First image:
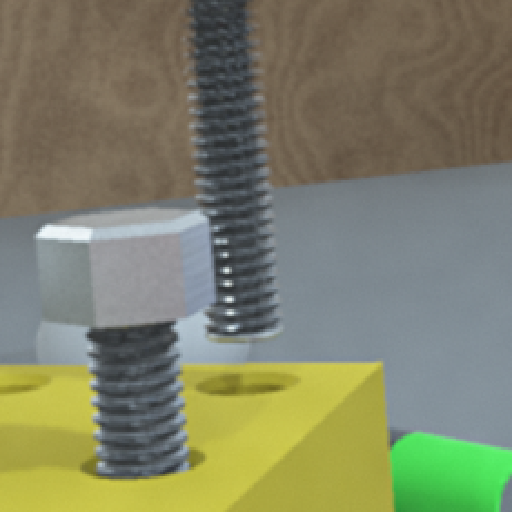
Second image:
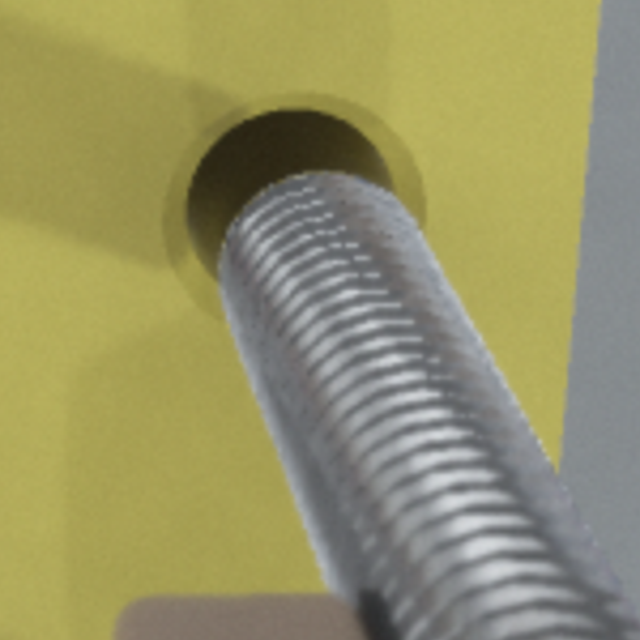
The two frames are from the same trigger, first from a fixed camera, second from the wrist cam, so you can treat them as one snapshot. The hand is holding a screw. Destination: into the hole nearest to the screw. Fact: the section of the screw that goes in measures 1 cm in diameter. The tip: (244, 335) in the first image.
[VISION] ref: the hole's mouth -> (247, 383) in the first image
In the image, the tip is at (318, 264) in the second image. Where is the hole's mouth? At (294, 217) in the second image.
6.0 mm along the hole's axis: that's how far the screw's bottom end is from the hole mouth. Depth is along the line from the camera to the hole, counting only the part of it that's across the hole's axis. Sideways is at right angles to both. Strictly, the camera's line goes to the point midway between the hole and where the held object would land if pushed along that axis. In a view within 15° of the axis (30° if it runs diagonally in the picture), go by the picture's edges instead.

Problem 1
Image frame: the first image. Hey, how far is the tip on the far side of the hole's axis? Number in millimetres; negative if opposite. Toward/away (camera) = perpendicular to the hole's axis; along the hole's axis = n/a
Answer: -0.1
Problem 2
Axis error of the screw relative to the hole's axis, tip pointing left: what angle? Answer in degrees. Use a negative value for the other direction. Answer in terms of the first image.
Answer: 0.1
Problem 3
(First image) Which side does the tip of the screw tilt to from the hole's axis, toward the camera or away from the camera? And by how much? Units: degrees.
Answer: away, 0.1 deg
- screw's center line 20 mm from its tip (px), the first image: (231, 173)
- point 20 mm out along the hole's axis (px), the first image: (234, 222)
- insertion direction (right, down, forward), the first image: [0.08, 0.99, 0.09]
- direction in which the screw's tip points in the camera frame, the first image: [0.08, 0.99, 0.09]
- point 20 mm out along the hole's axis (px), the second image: (373, 388)
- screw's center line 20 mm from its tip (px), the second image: (406, 452)
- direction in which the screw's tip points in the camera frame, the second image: [-0.05, -0.24, 0.97]
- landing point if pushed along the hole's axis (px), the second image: (296, 218)
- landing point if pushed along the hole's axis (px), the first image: (248, 383)
